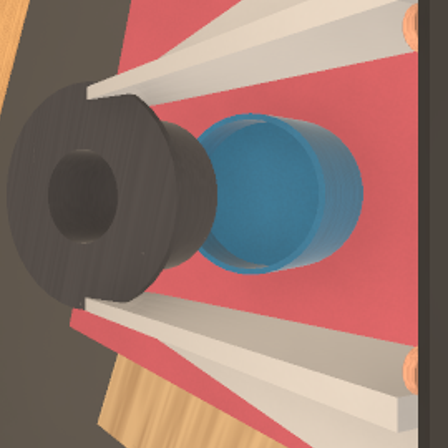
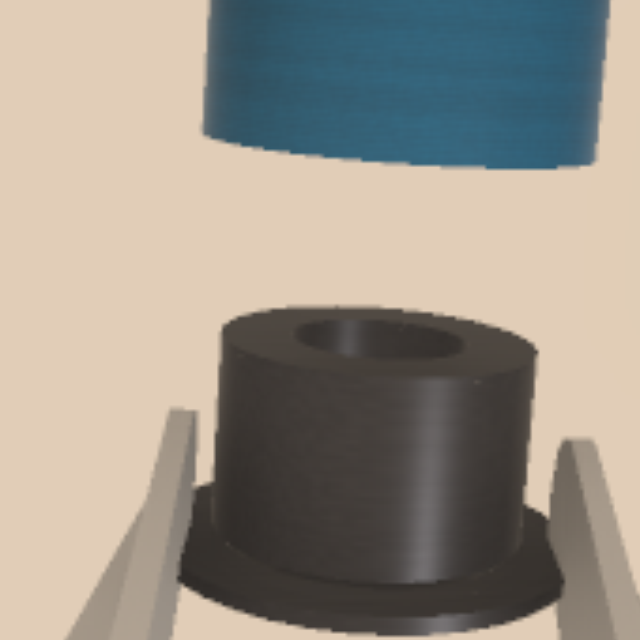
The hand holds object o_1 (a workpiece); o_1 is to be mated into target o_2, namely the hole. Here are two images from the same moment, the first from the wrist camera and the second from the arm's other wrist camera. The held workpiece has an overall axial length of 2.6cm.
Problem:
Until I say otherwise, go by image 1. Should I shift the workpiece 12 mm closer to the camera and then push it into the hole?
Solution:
Yes. It's already straight, so go ahead.
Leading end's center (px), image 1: (151, 195)
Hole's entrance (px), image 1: (244, 194)
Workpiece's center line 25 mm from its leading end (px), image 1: (83, 196)
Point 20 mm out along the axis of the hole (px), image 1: (202, 194)
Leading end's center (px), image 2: (379, 338)
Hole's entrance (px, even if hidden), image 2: (399, 144)
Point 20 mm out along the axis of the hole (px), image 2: (385, 327)
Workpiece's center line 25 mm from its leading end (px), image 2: (364, 542)
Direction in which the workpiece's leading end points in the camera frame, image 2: [0.07, -0.99, -0.14]
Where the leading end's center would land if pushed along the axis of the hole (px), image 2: (394, 135)
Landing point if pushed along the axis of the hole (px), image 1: (203, 194)
